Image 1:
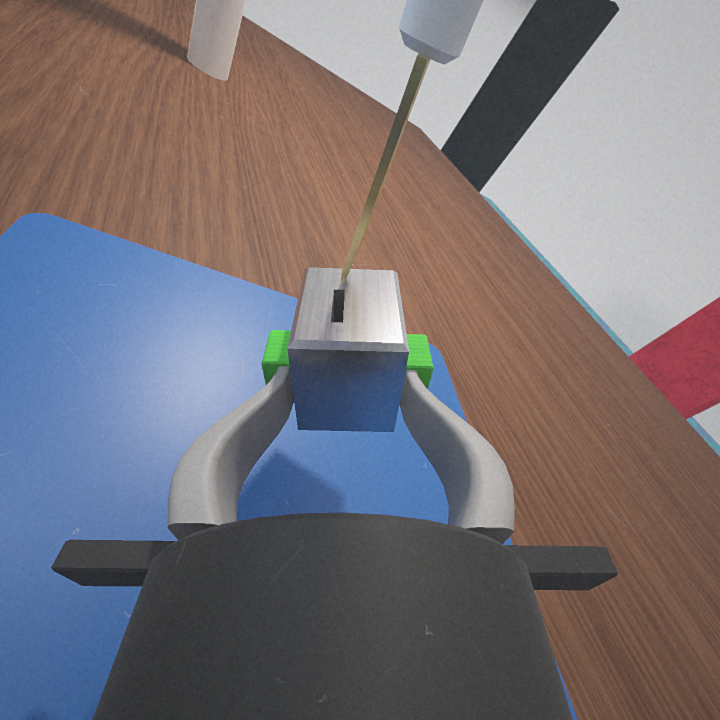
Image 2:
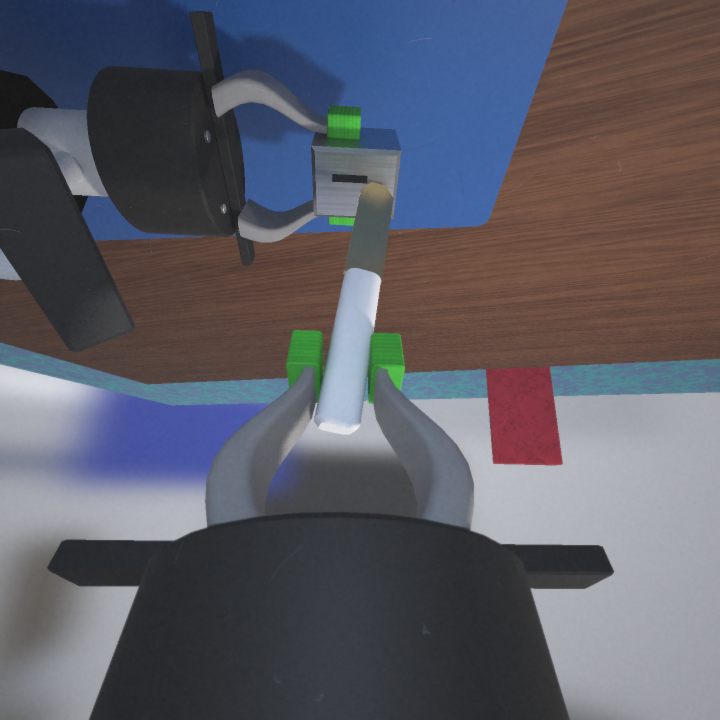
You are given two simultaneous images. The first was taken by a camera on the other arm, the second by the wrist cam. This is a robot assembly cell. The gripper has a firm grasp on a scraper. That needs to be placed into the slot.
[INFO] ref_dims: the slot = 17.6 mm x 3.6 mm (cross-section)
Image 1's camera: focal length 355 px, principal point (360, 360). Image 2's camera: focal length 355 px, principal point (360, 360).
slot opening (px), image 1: (338, 305)
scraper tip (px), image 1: (344, 276)
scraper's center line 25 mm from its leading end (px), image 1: (369, 208)
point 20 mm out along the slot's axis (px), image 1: (338, 243)
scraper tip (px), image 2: (378, 184)
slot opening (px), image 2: (349, 178)
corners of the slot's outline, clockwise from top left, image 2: (332, 174), (367, 175), (367, 183), (332, 181)
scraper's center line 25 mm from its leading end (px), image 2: (372, 218)
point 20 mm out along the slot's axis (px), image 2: (349, 194)
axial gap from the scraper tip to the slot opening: 1.5 mm
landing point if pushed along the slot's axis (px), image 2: (378, 183)
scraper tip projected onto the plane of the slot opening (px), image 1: (344, 280)

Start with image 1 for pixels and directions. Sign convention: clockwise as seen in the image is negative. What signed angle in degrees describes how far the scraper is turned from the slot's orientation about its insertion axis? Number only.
-12

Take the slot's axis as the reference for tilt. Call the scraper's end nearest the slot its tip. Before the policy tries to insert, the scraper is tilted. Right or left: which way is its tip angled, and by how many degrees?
Left, 15 degrees

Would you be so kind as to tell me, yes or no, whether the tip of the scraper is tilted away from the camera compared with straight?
Yes

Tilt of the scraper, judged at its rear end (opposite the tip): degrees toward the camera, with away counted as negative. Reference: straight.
8°

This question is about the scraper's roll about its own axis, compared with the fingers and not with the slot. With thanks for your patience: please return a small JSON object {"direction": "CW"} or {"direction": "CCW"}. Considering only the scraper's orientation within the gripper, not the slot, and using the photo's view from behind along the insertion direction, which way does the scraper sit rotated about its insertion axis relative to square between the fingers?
{"direction": "CW"}

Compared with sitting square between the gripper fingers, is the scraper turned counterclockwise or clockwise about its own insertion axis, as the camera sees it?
Clockwise

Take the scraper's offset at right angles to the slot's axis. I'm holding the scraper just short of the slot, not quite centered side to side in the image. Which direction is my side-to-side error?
Rightward.

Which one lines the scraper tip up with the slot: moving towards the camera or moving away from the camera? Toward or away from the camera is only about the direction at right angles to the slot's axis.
towards

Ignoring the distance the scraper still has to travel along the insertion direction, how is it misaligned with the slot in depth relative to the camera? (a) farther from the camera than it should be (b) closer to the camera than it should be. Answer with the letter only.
a

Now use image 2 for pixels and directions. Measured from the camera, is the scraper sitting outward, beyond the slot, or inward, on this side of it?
Outward

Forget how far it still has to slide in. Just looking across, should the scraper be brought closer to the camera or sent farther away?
closer

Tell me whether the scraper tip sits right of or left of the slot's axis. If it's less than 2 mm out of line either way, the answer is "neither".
right

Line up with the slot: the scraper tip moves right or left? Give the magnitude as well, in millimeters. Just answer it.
14.2 mm left
